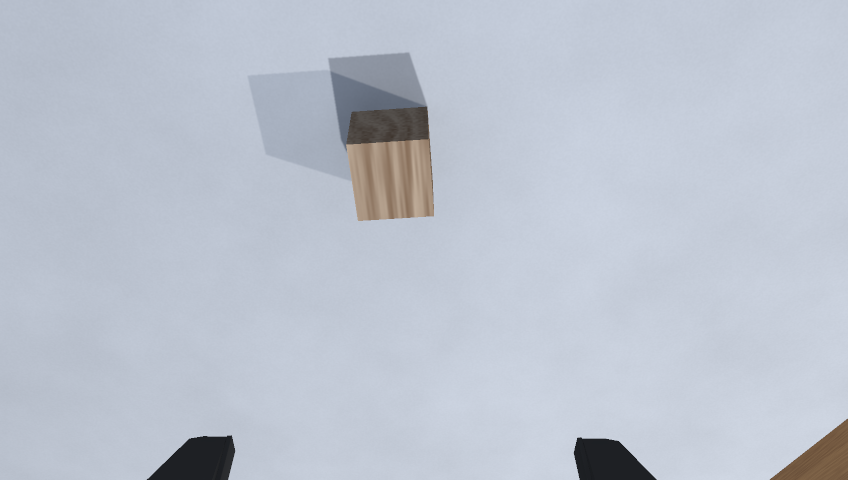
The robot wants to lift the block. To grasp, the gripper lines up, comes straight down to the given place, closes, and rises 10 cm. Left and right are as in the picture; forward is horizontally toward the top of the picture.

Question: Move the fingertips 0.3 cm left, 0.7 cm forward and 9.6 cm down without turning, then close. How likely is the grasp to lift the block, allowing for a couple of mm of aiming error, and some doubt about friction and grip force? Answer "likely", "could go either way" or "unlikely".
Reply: likely

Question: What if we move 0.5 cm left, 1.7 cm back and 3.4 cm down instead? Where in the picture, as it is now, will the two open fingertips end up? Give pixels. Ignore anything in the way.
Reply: (254, 368) and (516, 370)

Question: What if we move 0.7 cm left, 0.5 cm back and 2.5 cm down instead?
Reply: (227, 358) and (515, 360)
